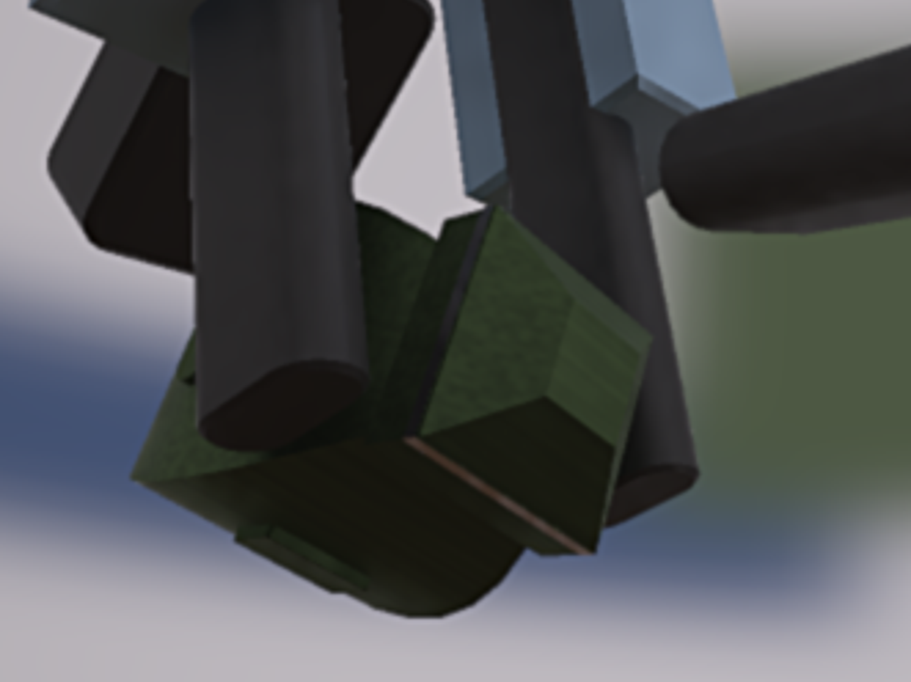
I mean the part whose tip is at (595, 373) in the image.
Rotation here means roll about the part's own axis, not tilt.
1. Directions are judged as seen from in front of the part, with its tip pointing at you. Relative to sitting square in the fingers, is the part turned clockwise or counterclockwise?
Clockwise

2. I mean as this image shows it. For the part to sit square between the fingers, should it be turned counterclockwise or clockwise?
Counterclockwise

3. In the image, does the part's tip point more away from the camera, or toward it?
Toward

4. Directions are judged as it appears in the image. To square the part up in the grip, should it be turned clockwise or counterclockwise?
Counterclockwise
